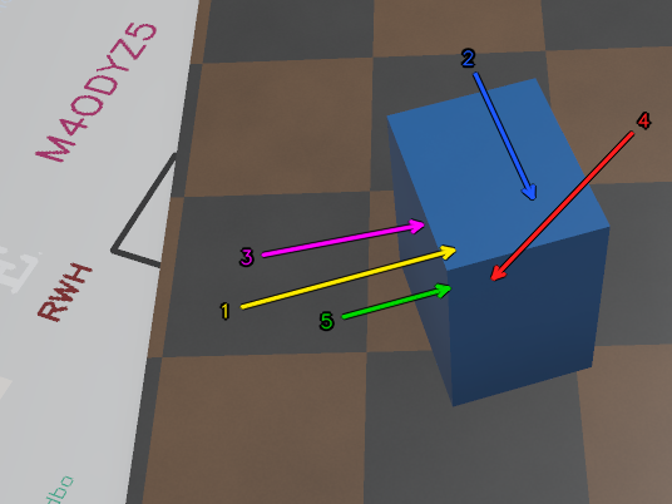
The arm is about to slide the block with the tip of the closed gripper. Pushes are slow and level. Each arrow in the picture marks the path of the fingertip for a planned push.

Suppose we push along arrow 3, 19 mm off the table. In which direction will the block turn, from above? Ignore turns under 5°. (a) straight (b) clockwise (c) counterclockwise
b
